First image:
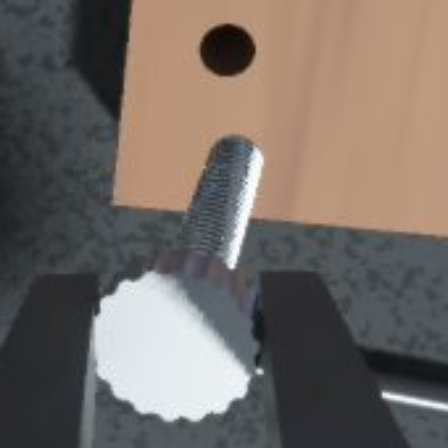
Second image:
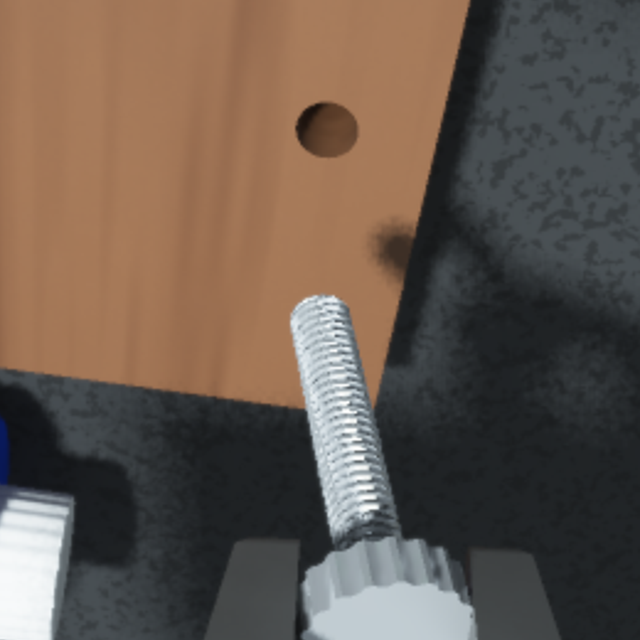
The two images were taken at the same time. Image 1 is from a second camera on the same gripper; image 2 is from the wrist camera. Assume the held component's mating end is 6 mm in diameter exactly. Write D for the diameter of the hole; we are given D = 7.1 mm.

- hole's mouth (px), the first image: (227, 50)
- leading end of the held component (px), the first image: (236, 158)
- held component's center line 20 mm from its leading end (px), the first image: (208, 242)
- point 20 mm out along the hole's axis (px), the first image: (233, 113)
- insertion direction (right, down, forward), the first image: [-0.05, -0.46, 0.89]
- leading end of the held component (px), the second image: (319, 316)
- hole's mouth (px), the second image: (327, 130)
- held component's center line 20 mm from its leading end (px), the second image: (350, 462)
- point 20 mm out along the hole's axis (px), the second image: (321, 234)
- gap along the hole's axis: 33 mm
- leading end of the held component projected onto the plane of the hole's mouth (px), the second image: (329, 133)
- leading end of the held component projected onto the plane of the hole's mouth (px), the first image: (225, 48)

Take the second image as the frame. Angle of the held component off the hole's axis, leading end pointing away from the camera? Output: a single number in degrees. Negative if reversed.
-1

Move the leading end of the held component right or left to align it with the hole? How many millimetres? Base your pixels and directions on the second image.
0 mm

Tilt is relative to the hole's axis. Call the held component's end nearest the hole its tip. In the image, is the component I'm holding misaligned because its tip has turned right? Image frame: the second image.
No

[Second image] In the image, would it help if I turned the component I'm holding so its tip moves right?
Yes

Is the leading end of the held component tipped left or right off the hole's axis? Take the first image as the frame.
right

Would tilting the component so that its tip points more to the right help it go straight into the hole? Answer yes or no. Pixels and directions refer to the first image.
no
